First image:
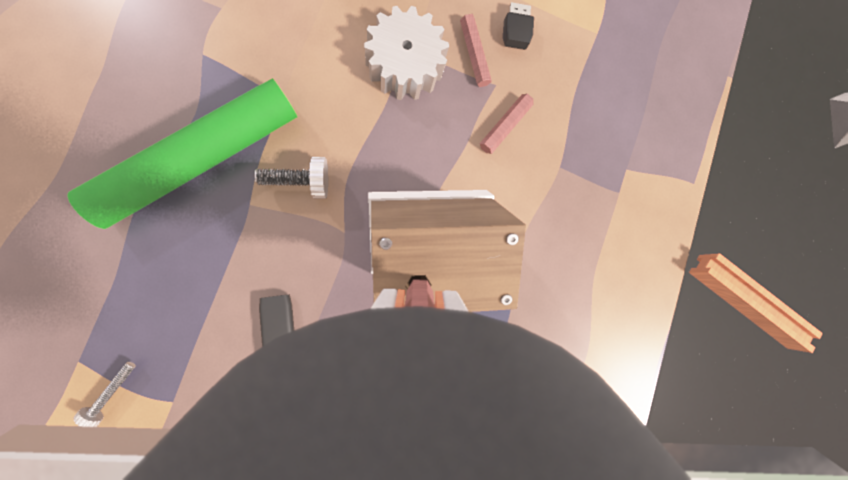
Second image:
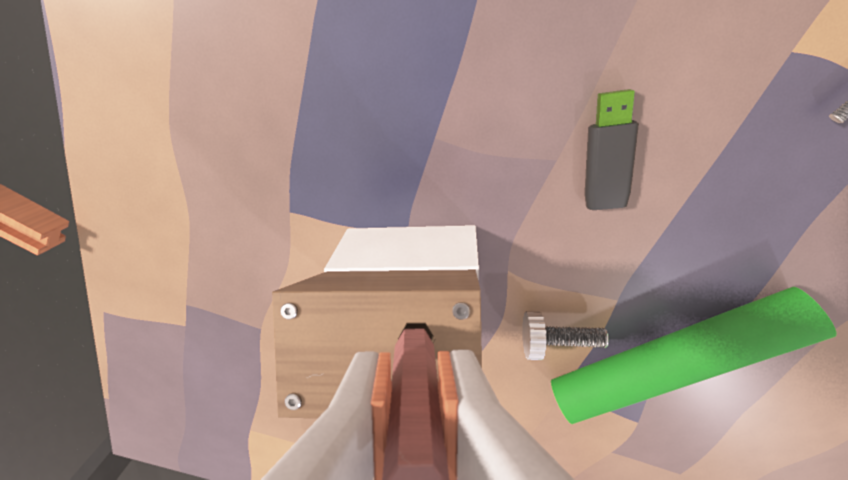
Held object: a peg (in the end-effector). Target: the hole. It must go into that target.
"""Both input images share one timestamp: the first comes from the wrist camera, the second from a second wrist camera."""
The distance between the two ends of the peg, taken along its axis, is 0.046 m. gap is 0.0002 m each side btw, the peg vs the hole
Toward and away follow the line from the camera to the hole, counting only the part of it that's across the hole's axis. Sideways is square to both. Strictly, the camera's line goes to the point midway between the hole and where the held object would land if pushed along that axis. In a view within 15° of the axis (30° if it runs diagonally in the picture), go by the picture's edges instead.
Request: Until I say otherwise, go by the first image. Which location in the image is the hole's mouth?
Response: (418, 285)
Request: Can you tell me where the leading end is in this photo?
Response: (420, 291)
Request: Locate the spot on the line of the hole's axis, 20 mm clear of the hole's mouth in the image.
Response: (425, 311)
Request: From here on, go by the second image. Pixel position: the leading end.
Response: (414, 344)
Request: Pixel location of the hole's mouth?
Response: (416, 339)
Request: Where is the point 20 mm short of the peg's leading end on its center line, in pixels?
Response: (414, 388)
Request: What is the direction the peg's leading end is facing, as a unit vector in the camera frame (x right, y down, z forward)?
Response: [-0.02, -0.20, 0.98]
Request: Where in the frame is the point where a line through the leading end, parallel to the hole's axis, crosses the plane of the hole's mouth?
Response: (416, 338)
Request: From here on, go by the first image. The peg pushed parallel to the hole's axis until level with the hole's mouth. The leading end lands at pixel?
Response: (418, 285)
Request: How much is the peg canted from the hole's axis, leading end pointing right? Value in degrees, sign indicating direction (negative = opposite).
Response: 5.2
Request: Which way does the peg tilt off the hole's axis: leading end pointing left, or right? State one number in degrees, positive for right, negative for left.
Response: 5.2
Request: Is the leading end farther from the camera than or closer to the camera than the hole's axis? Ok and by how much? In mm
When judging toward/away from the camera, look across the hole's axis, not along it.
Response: 0 mm
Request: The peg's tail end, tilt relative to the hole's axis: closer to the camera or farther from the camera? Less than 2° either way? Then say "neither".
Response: Closer
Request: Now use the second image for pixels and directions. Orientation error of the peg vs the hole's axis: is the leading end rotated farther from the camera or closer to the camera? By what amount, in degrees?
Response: 5.4° closer
